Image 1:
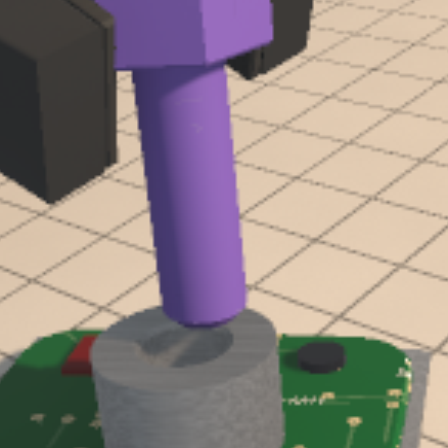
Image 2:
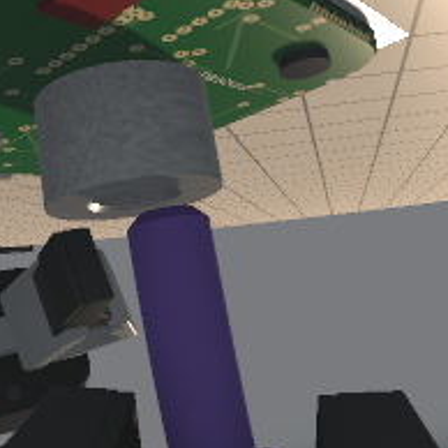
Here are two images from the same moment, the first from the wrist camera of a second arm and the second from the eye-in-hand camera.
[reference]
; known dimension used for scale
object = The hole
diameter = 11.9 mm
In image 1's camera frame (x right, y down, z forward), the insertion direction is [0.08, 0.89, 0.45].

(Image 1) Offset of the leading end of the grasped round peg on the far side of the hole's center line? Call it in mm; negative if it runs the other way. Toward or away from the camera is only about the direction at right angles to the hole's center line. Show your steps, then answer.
Image 1: tip at (206, 315), hole at (183, 342)
Image 2: tip at (166, 212), hole at (134, 200)
Let g be the gap along the axis, d the offset away from image 1's camera, and s the offset to the right in image 1
s ≈ 3.4 mm
In image 1 it looks 3.2 mm out along the axis: 0.89 g + 0.46 d - 0.01 s = 3.2
In image 2 it looks 2.3 mm out along the axis: 0.98 g - 0.18 d + 0.09 s = 2.3
Solving: g = 2.5 mm, d = 2.3 mm
Answer: 2.3
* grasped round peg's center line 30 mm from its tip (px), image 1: (181, 94)
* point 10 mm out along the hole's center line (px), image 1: (175, 273)
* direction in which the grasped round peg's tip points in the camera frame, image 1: [0.08, 0.89, 0.44]
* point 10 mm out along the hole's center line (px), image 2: (146, 272)
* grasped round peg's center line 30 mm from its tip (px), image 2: (208, 430)
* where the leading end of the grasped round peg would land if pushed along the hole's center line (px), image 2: (163, 195)
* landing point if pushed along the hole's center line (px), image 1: (207, 331)
